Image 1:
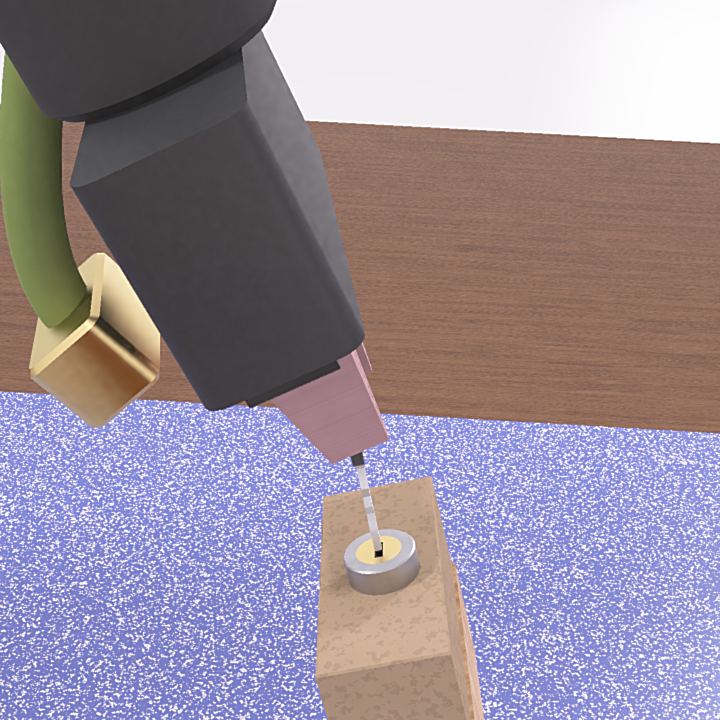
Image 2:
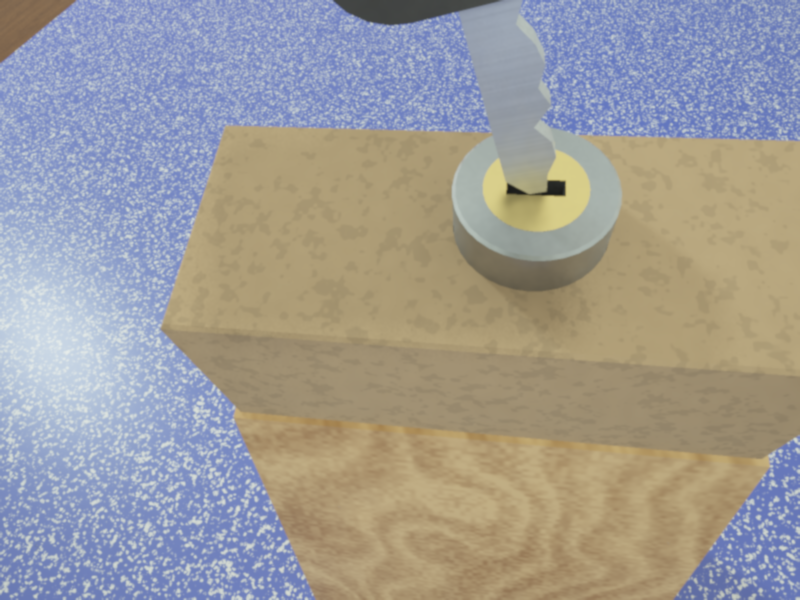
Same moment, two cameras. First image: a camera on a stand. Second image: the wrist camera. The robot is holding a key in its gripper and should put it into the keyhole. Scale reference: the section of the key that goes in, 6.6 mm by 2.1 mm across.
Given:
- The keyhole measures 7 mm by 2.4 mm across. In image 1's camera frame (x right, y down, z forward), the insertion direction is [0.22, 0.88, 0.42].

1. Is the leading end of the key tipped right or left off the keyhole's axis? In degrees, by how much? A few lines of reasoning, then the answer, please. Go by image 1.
Leading end at (378, 549)
20 mm back along its center line: (363, 480)
If it were straight, that would be at (362, 487)
The difference has a component of 2.5 px right
At about 3.76 px/mm, that's 2.5 / 3.76 = 0.7 mm
Its back end leans asin(0.7 / 20) = 2° that way, so its leading end points left
So: 2° left
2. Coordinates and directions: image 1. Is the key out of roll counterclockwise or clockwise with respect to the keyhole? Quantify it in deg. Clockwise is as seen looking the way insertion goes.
5° counterclockwise
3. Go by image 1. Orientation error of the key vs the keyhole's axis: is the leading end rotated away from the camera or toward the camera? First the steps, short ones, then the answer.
If it were straight, the key would be seen about 56° from end-on
It's seen about 69° from end-on
Its back end leans 69 - 56 = 13° away from the camera, so its leading end points toward the camera
So: Toward
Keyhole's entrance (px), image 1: (378, 549)
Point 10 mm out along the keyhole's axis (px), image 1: (370, 519)
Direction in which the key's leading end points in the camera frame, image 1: [0.21, 0.95, 0.21]
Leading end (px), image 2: (537, 185)
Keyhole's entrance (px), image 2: (535, 187)
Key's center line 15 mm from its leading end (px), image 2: (517, 92)
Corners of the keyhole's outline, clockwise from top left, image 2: (506, 178), (565, 180), (565, 196), (505, 194)
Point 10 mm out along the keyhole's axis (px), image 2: (544, 129)
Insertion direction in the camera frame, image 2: [0.09, 0.47, 0.88]
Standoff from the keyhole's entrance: 0.4 mm
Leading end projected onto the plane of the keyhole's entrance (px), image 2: (537, 187)
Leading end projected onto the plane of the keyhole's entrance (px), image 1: (378, 550)
